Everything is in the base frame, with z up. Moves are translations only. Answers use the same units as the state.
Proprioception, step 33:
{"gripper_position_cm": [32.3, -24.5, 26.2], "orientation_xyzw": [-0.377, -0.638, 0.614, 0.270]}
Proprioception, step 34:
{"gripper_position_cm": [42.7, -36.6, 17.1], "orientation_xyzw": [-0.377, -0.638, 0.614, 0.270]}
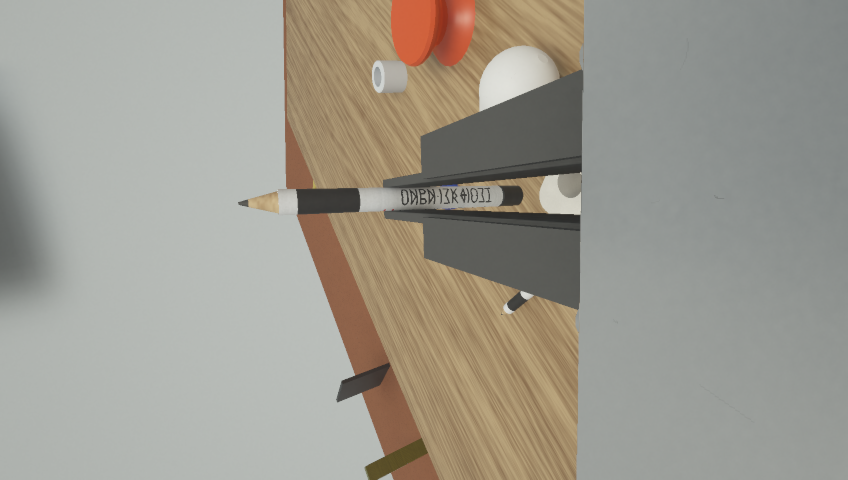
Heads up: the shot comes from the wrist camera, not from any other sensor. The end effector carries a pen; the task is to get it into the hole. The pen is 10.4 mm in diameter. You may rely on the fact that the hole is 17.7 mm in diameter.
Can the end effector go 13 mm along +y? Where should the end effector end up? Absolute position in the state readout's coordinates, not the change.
[42.7, -35.3, 17.1]
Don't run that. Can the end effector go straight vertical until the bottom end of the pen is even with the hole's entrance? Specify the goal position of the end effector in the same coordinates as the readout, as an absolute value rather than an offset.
[42.7, -36.6, 13.1]
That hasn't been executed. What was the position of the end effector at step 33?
[32.3, -24.5, 26.2]
